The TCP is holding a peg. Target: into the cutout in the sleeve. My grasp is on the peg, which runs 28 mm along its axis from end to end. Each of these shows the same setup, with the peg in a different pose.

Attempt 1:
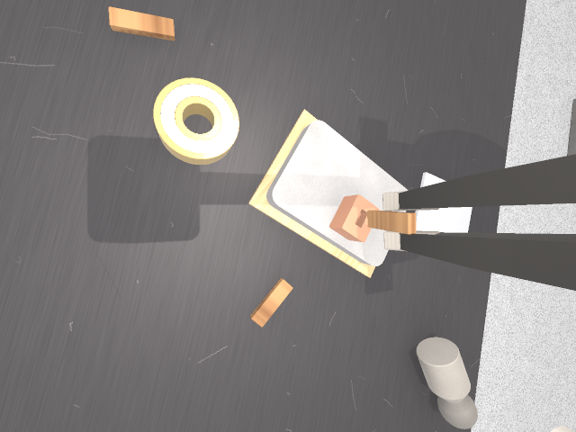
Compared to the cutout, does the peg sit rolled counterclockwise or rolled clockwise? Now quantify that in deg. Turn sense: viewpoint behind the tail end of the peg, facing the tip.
35° counterclockwise

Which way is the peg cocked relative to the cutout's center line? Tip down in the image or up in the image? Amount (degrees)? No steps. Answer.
4° up

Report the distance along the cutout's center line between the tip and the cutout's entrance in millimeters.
7 mm

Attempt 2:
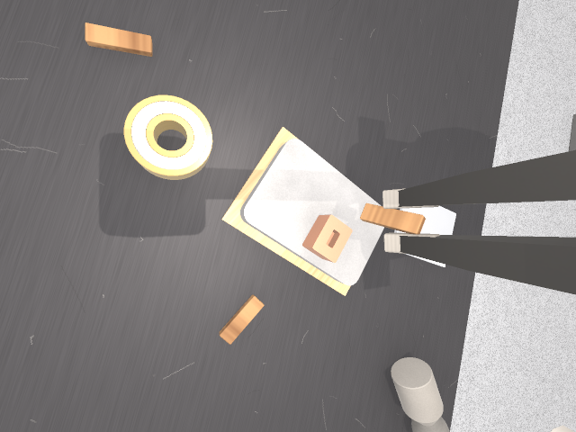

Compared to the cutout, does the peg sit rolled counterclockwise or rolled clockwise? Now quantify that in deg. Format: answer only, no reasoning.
10° counterclockwise

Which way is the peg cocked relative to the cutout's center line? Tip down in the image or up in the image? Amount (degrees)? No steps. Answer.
12° up

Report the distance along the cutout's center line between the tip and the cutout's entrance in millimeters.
14 mm
